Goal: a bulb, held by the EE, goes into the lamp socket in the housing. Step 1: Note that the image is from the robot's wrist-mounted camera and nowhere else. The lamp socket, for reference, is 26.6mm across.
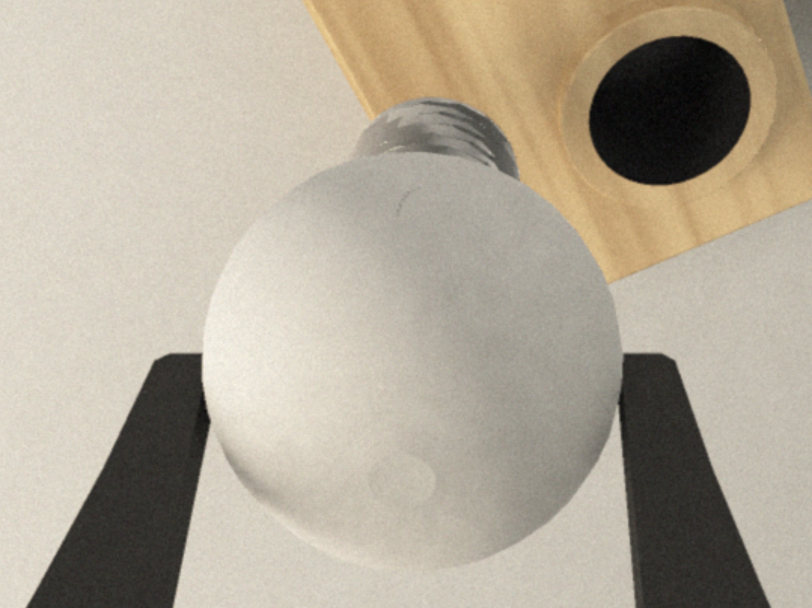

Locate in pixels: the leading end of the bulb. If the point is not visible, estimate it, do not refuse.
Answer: [434, 176]
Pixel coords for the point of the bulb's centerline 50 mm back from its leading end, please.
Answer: [416, 340]
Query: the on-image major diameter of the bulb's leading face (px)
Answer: 158 px
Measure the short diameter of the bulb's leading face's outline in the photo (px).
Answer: 147 px
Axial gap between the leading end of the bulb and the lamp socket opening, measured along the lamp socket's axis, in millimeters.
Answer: 16.8 mm
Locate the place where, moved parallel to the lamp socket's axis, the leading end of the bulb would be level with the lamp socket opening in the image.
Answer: [426, 122]
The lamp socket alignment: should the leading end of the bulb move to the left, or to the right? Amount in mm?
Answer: right, 37.5 mm
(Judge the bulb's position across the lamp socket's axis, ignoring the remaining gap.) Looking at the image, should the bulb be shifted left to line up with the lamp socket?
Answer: No
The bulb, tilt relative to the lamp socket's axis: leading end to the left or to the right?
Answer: right
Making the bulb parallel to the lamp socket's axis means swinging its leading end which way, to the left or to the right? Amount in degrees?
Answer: left, 3.9 deg
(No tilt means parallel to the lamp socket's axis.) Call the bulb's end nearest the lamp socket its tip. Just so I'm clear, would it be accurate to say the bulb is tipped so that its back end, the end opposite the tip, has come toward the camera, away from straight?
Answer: Yes
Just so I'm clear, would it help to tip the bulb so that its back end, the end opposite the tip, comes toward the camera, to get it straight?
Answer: No
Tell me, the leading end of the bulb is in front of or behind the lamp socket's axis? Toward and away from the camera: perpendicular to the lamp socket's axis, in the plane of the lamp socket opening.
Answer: in front
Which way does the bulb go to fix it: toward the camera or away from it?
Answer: Away from the camera, 11.9 mm.
